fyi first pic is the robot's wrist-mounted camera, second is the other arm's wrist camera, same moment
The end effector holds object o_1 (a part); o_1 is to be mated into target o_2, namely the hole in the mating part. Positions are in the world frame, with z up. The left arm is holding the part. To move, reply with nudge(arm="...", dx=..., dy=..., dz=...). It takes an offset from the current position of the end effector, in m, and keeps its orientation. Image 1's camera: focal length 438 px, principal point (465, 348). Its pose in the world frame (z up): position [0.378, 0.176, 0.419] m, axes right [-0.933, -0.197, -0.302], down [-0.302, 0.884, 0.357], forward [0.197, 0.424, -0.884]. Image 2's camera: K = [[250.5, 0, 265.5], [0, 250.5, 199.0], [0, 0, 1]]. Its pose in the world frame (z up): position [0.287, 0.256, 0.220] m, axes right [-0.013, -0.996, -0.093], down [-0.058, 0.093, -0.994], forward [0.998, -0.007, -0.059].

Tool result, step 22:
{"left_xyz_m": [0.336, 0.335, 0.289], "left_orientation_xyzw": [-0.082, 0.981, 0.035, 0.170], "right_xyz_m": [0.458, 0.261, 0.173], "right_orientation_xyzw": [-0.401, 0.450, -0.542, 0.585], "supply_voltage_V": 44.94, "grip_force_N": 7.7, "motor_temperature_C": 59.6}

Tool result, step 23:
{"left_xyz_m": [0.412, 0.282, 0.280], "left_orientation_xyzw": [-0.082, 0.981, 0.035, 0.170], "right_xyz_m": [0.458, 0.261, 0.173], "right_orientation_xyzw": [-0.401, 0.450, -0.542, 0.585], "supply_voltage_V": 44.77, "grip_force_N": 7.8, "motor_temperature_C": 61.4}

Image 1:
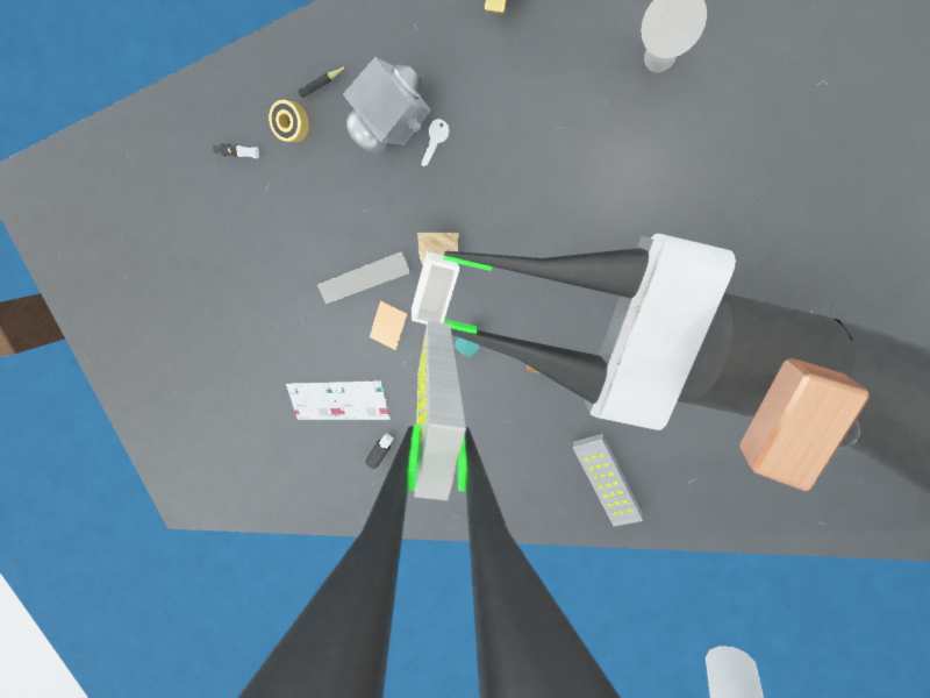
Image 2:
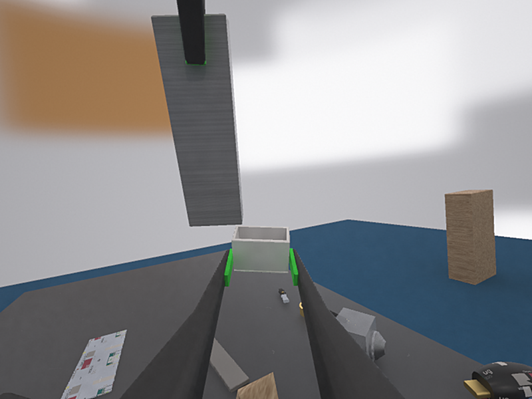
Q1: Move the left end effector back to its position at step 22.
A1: nudge(arm="left", dx=-0.076, dy=0.053, dz=0.009)
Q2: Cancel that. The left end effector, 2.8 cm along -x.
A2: nudge(arm="left", dx=-0.028, dy=0.000, dz=0.000)
